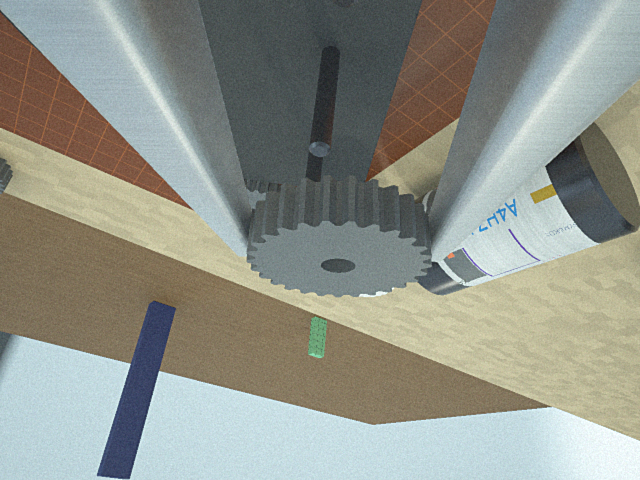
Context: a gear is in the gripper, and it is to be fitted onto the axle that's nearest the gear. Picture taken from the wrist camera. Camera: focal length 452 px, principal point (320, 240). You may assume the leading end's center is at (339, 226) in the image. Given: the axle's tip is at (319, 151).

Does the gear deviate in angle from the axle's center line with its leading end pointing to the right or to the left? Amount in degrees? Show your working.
Leading end at (339, 226)
10 mm back along its center line: (338, 256)
If it were straight, that would be at (336, 255)
The difference has a component of 1.7 px to the right
At about 3.5 px/mm, that's 1.7 / 3.5 = 0.5 mm
Its tail end leans asin(0.5 / 10) = 3° that way, so its leading end points to the left
Answer: 3 deg left

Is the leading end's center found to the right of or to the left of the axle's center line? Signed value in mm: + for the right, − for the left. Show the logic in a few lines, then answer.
Leading end at (339, 226), axle at (319, 151)
Gap along the axis ≈ 43.9 mm
Pushed straight on, it lands at (347, 120)
Its miss has a component of 24.7 px to the right
Scale that way ≈ 2.75 px/mm
Offset = 24.7 / 2.75 = 9.0 mm
Answer: 9.0

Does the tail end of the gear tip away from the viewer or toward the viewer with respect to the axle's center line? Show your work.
If it were straight, the gear would be seen about 57° from end-on
It's seen about 61° from end-on
Its tail end leans 61 - 57 = 4° away from the viewer, so its leading end points toward the viewer
Answer: away

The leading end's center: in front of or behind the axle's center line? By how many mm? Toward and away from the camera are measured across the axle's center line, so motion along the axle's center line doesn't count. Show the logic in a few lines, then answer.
Leading end at (339, 226), axle at (319, 151)
Gap along the axis ≈ 43.9 mm
Pushed straight on, it lands at (347, 120)
Its miss has a component of 33.9 px toward the viewer
Scale that way ≈ 1.96 px/mm
Offset = 33.9 / 1.96 = 17.3 mm
Answer: 17.3 mm in front

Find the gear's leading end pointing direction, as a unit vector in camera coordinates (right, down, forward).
[0.04, -0.89, 0.45]
